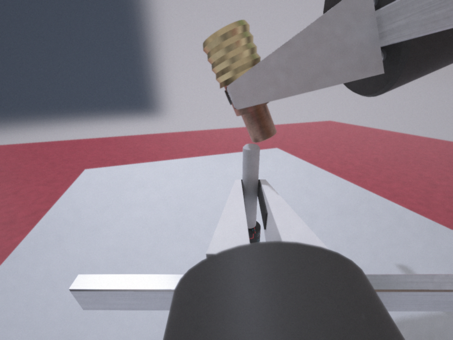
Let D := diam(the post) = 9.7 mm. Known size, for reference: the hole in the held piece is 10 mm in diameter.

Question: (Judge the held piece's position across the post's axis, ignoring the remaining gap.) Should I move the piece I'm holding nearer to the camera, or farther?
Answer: I should move it nearer.
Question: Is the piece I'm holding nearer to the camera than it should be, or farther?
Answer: It's farther than it should be.
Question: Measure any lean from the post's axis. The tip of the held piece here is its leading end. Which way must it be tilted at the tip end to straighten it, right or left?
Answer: left
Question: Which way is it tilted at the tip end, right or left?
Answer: right
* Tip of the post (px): (251, 145)
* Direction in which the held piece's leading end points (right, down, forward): [0.42, 0.84, 0.34]
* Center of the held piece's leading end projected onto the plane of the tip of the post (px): (263, 142)
